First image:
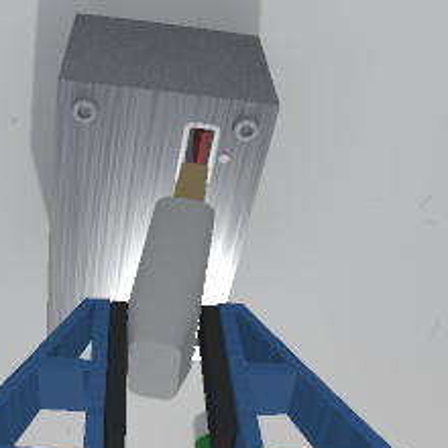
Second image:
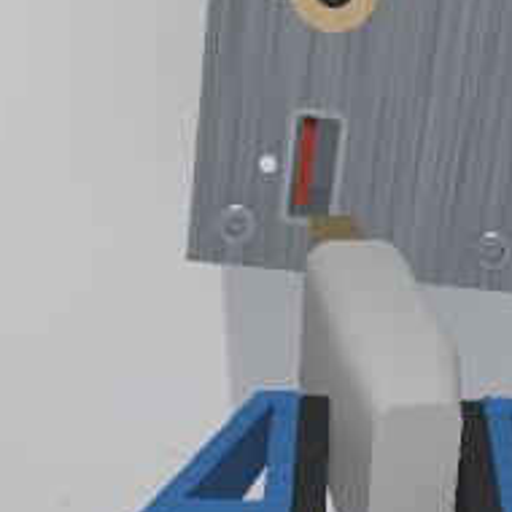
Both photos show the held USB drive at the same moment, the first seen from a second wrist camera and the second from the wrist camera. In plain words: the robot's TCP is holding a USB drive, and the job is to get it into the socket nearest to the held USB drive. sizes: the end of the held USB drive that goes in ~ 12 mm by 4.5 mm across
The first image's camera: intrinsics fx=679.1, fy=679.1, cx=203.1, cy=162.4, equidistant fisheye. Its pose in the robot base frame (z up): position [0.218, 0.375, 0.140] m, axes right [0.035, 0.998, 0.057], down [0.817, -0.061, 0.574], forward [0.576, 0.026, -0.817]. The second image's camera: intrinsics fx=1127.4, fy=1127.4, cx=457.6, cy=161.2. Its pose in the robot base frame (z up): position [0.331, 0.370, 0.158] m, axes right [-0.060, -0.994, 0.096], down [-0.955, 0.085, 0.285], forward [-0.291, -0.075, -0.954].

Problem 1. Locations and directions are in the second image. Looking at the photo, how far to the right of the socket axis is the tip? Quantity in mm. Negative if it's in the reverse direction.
2.4

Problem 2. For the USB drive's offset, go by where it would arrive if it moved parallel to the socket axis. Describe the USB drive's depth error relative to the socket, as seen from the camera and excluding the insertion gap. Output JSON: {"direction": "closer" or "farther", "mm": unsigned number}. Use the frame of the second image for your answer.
{"direction": "farther", "mm": 5.1}

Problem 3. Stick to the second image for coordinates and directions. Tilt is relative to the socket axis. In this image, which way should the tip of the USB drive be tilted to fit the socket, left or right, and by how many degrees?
Right, 10 degrees

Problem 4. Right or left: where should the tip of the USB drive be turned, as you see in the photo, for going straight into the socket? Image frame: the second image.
right

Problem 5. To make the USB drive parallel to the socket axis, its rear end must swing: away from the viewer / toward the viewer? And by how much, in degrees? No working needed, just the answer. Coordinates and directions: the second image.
0°
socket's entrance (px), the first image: (197, 155)
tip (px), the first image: (192, 192)
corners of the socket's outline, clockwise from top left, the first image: (190, 126), (215, 129), (204, 181), (180, 179)
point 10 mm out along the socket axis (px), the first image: (200, 186)
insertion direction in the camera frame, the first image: [-0.06, -0.57, 0.82]
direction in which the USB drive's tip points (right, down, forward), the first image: [0.11, -0.55, 0.83]
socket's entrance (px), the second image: (313, 168)
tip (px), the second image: (329, 269)
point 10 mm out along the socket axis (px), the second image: (310, 194)
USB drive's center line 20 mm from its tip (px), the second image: (365, 358)
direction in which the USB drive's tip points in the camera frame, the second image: [-0.26, -0.29, 0.92]
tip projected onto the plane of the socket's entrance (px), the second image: (331, 210)
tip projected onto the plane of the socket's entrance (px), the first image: (187, 132)

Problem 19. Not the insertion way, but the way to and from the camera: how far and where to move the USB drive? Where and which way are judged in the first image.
5.4 mm farther from the camera

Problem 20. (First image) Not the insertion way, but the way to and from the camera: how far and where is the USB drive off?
5.4 mm too close to the camera
